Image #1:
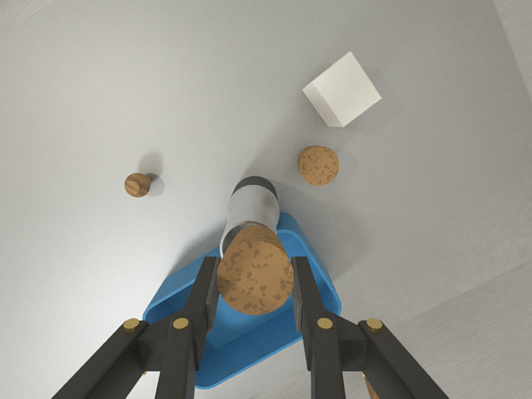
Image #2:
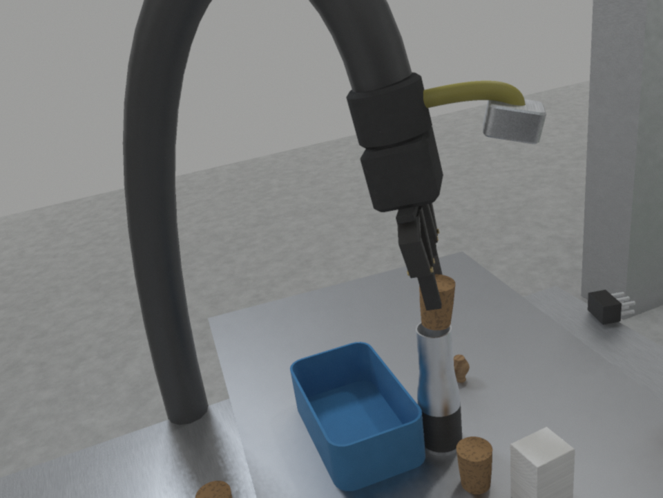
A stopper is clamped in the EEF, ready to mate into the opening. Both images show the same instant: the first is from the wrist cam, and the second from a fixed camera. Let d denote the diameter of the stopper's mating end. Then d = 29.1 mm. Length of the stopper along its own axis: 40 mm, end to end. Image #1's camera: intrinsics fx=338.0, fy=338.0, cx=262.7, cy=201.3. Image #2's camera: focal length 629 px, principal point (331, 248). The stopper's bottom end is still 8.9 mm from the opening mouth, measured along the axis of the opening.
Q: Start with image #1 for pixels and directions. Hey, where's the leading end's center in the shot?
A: (256, 249)
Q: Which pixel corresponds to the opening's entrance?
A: (249, 249)
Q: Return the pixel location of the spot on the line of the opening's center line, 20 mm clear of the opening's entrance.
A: (247, 264)
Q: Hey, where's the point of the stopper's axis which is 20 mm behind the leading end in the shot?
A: (256, 262)
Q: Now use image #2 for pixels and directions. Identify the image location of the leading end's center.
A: (435, 322)
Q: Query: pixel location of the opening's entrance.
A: (433, 328)
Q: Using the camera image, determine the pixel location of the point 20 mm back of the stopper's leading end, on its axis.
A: (436, 302)
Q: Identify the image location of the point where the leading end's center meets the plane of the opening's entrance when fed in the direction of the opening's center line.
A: (436, 330)
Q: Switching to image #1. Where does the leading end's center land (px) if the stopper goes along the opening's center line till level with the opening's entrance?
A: (256, 243)
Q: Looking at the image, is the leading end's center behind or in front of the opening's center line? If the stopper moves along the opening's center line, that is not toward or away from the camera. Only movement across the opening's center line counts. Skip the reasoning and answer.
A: in front
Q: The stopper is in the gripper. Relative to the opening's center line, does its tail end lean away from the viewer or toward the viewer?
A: toward
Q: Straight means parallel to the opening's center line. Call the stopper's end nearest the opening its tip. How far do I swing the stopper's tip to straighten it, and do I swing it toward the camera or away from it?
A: 5°, toward the camera
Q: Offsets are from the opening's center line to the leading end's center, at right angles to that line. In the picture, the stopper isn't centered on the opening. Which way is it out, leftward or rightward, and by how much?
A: Rightward, 4.0 mm
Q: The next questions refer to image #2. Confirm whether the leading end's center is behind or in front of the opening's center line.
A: in front
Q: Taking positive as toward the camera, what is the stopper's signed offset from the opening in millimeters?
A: +4.5 mm
